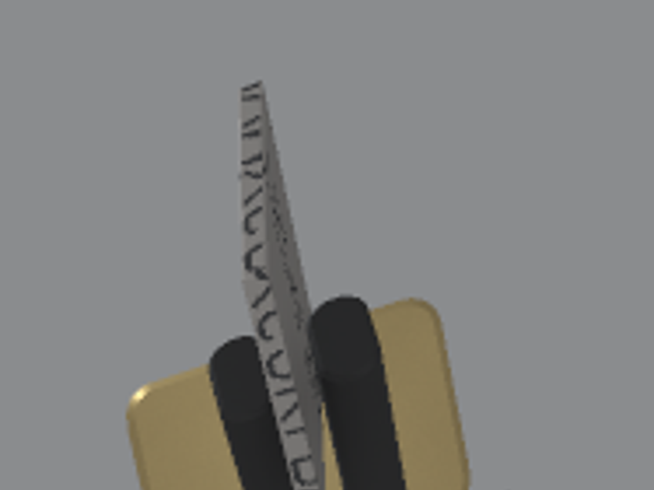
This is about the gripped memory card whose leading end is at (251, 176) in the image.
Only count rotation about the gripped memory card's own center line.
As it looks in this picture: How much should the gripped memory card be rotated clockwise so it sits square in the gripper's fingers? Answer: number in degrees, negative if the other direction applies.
-9
